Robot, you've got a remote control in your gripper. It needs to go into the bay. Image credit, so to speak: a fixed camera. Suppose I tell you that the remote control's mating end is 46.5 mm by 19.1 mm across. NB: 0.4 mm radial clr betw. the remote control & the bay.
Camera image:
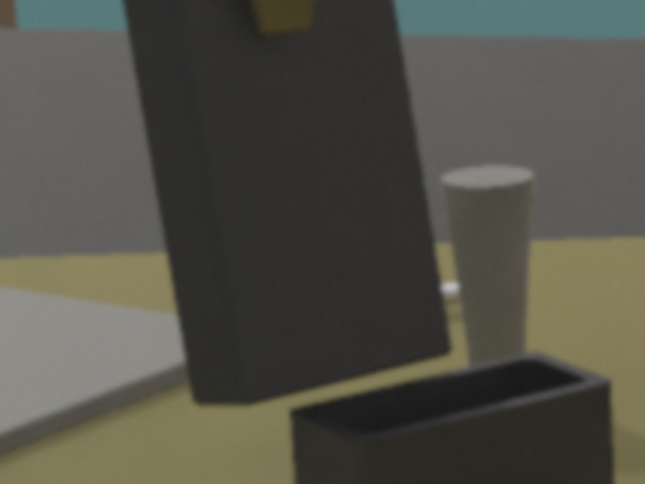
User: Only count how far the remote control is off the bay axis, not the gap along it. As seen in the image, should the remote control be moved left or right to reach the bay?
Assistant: Right

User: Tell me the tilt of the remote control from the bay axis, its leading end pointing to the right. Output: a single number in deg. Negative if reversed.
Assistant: 6

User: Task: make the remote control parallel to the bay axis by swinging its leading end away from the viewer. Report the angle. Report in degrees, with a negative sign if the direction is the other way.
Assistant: 10

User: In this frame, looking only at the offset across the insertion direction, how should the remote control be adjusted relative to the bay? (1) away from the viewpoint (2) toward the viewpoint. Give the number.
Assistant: 2

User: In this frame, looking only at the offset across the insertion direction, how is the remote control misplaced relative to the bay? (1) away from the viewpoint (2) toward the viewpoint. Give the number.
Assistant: 1

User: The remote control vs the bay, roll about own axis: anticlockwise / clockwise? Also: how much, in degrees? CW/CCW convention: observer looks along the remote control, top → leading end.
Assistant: 6° anticlockwise
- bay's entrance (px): (451, 394)
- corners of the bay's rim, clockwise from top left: (307, 409), (531, 356), (593, 380), (364, 436)
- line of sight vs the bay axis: 73°
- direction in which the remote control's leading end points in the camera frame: [0.16, 0.98, 0.08]
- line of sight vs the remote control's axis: 83°
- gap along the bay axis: 2.2 mm
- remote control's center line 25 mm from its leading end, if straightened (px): (316, 244)
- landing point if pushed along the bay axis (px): (326, 391)
